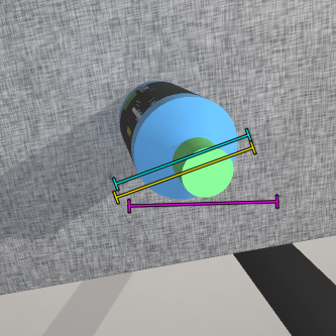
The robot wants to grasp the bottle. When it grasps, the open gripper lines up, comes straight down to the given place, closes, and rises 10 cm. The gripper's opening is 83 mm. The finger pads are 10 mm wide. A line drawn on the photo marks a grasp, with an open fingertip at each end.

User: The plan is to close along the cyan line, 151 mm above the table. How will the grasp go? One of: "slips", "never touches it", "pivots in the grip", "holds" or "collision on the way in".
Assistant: holds
